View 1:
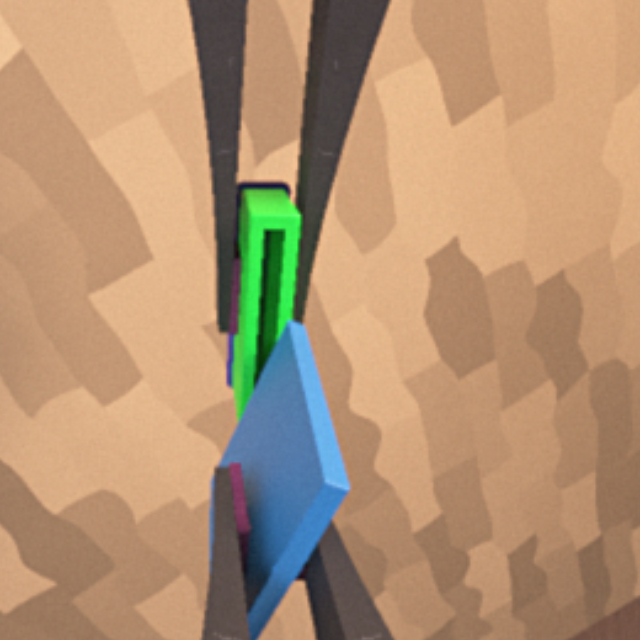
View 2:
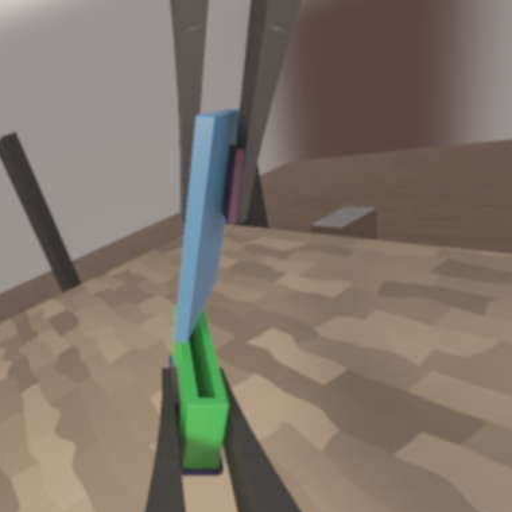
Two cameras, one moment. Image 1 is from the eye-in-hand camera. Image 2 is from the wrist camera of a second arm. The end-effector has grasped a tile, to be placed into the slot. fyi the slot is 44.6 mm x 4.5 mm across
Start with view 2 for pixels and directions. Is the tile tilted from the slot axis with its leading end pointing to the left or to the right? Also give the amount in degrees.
left, 2 degrees
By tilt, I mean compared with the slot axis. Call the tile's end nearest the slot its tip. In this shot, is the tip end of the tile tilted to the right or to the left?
It's tilted to the left.
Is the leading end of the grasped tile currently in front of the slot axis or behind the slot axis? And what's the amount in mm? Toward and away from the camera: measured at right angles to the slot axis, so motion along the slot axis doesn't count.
behind, 17.0 mm
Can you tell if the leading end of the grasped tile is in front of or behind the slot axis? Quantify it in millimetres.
behind, 17.0 mm
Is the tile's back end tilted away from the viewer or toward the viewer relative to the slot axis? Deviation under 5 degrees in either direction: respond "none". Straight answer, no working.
none
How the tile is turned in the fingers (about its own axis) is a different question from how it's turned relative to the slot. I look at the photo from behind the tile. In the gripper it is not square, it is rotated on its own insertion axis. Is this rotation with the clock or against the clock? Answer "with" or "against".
with
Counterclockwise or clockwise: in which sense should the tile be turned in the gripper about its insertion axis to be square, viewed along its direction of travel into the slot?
Counterclockwise
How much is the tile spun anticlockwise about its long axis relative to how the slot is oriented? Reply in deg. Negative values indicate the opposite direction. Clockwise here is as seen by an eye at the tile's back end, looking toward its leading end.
-20
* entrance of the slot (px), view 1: (267, 332)
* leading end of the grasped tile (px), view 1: (254, 408)
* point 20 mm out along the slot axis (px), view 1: (278, 374)
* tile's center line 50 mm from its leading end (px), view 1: (269, 567)
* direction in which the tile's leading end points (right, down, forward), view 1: [0.04, -0.48, 0.88]
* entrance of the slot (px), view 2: (196, 344)
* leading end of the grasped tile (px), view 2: (197, 306)
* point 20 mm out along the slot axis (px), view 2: (202, 283)
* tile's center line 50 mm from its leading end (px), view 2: (220, 138)
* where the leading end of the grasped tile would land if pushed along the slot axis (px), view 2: (197, 314)
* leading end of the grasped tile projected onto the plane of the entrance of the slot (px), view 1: (253, 401)
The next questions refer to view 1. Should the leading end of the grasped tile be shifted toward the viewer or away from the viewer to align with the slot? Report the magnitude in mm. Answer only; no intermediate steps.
toward, 15.8 mm
